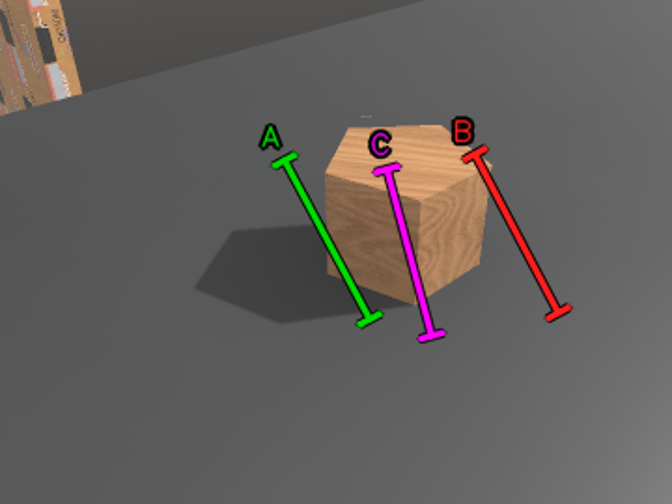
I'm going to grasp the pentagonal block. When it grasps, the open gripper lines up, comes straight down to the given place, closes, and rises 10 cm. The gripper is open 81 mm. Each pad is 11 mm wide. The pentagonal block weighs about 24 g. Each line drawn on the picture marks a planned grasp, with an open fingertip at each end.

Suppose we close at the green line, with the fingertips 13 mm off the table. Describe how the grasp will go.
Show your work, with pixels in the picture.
Open fingertips: (284, 160) and (369, 319)
Way in: clear.
The fingers overlap it by 20 mm from their tips.
They only catch its edge, so the first finger pushes it aside.
Answer: A finger catches its edge, and pushes it aside.
